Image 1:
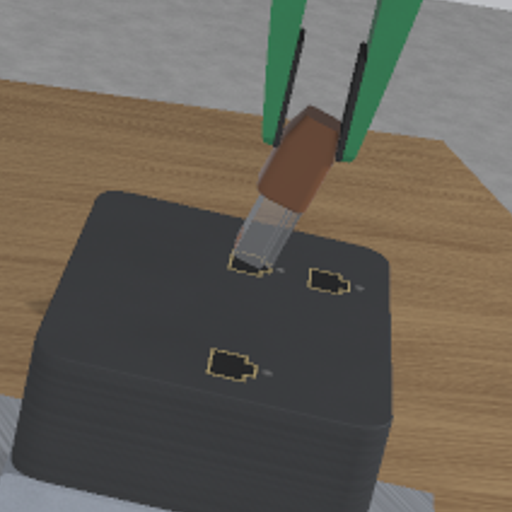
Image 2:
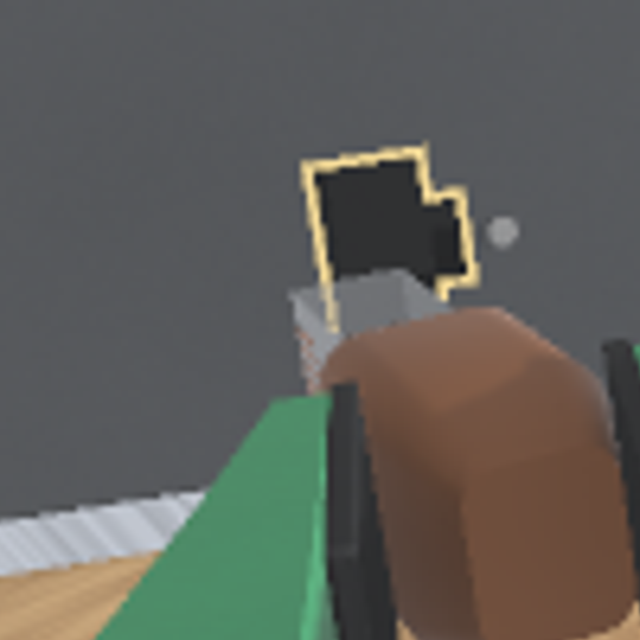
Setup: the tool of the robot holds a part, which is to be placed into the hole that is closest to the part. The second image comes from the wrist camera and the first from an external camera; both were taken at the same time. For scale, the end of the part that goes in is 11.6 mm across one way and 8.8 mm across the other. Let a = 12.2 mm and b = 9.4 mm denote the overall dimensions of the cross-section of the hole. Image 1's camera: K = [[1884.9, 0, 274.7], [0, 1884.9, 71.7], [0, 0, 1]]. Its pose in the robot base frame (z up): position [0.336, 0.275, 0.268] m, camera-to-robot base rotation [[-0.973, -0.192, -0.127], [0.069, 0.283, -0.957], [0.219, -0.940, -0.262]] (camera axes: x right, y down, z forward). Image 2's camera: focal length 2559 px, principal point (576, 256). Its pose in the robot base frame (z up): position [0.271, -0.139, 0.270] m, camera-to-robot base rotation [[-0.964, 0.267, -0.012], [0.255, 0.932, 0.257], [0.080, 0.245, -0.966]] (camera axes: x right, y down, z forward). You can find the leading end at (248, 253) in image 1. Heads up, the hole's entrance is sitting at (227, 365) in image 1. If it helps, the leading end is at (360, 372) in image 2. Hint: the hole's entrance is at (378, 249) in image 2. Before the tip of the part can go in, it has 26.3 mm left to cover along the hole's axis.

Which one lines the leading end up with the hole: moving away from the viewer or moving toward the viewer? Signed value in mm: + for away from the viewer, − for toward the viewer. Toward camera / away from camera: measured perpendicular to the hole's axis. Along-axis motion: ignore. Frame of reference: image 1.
1
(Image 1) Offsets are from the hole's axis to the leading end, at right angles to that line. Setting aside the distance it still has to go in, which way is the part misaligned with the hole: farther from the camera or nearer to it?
Nearer
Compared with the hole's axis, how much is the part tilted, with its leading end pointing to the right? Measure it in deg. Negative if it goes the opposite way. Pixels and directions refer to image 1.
-15
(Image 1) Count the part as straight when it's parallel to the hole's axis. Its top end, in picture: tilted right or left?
right
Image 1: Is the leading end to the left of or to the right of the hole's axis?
Left
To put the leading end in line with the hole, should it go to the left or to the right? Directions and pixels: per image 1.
Right
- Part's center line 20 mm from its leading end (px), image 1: (292, 174)
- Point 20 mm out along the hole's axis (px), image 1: (247, 280)
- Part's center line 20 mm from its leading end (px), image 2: (461, 467)
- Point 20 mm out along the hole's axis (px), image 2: (380, 328)
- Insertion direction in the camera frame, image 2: [-0.08, -0.24, 0.97]
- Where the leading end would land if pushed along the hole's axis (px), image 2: (361, 262)
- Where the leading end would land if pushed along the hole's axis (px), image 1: (221, 365)
